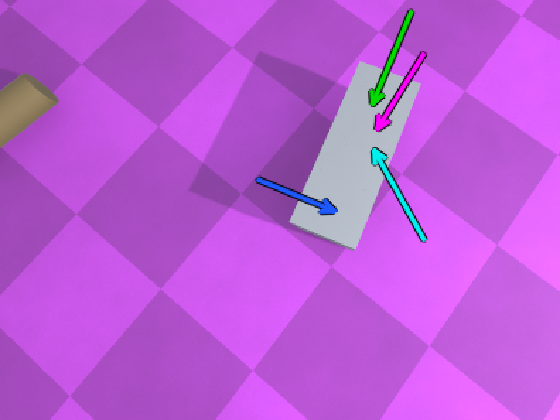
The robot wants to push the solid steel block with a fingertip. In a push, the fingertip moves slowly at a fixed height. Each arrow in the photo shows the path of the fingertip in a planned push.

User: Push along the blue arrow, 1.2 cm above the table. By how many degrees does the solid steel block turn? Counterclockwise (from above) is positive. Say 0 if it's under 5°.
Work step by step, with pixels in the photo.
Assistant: The push goes from (258, 179) to (333, 210).
In the photo, it goes mostly right.
The center of mass is at (356, 160).
The push's line passes below the center of mass.
Pushing right, below the center of mass, turns it counterclockwise.
Answer: 30
